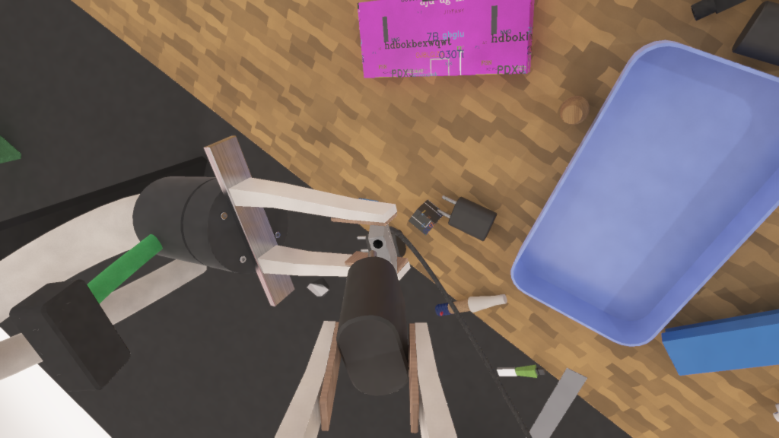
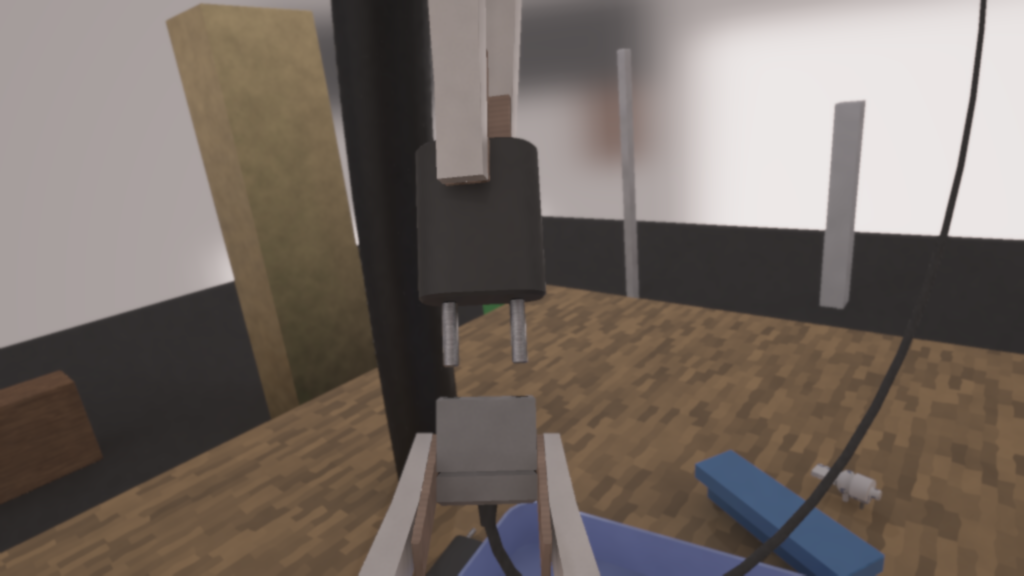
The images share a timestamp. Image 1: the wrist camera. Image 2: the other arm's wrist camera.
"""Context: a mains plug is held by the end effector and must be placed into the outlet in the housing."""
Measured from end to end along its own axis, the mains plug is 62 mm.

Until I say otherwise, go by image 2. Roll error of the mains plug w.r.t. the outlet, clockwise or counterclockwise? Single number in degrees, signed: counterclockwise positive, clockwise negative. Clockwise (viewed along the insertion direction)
0

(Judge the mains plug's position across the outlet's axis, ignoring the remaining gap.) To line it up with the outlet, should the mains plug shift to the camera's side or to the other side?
the other side

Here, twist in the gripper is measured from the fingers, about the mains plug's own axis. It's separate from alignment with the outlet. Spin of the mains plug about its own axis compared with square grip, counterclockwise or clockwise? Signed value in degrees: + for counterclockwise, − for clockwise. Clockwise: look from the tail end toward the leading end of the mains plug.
15

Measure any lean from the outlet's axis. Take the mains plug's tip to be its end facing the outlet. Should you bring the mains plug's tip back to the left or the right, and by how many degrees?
The left, 2°

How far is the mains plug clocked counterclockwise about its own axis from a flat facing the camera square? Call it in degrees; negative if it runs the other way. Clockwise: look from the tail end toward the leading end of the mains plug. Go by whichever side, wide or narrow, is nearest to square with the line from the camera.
-1

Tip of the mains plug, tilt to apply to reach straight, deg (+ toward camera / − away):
-2°
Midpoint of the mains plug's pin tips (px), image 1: [377, 270]
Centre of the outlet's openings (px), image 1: [382, 260]
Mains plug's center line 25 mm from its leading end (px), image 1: [376, 299]
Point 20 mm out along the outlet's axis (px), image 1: [381, 282]
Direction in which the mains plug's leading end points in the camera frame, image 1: [0.00, -0.39, 0.92]
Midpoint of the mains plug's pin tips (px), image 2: [485, 365]
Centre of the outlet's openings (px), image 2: [486, 397]
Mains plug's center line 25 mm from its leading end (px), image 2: [482, 276]
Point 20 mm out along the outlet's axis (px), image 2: [485, 325]
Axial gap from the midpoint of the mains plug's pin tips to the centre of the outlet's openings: 9.0 mm
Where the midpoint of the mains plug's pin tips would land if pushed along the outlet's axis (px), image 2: [486, 397]
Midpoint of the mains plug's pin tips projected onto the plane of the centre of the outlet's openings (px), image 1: [378, 261]
